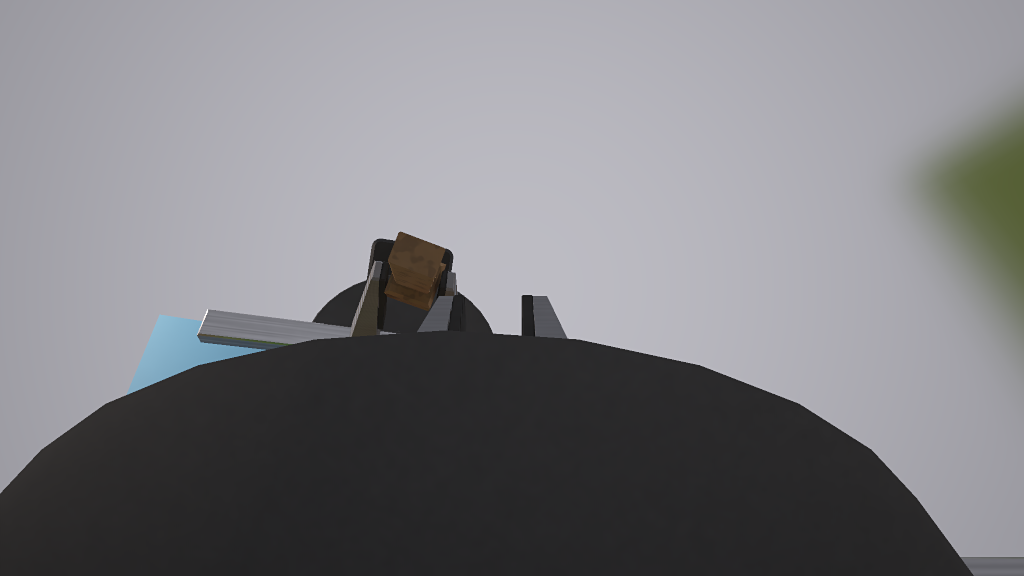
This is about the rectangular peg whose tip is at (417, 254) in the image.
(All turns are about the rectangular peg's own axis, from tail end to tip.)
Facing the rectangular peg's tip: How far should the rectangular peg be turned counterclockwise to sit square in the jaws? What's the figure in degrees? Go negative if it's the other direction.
12.1
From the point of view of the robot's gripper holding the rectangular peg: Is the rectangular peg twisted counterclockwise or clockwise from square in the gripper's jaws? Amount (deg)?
Counterclockwise, 12.1°
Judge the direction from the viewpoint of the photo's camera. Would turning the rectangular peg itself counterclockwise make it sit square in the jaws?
Yes
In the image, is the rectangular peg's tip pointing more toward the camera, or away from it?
Toward
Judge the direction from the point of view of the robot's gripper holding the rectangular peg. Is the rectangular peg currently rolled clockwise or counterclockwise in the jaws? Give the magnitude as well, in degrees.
Counterclockwise, 12.1°
